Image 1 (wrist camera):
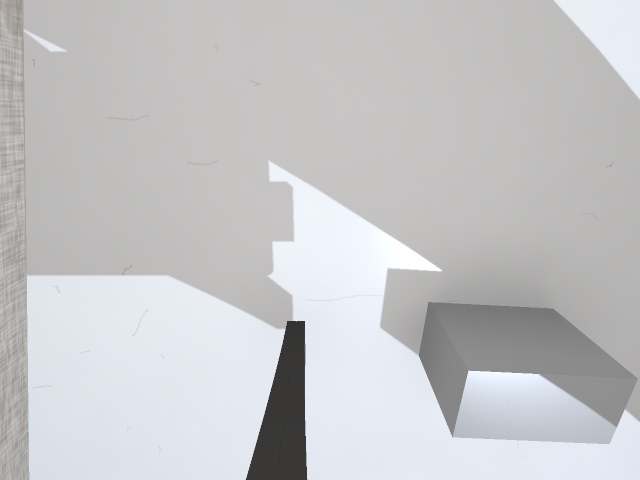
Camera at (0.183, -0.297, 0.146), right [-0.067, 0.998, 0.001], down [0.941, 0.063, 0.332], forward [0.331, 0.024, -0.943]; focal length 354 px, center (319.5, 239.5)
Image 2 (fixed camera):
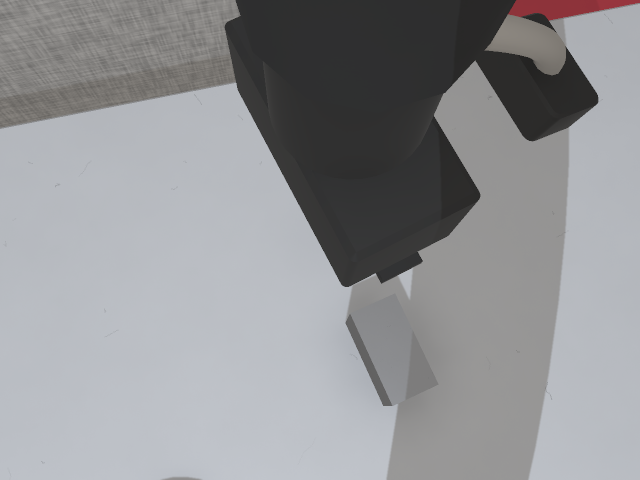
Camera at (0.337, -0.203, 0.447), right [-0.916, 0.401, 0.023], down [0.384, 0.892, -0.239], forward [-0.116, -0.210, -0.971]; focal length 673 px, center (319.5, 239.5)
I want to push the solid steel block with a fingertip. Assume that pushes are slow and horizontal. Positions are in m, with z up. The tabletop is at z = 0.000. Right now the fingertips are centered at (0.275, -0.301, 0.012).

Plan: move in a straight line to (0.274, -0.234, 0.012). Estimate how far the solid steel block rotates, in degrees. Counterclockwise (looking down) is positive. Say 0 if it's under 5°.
0

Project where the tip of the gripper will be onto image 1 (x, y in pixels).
(446, 341)
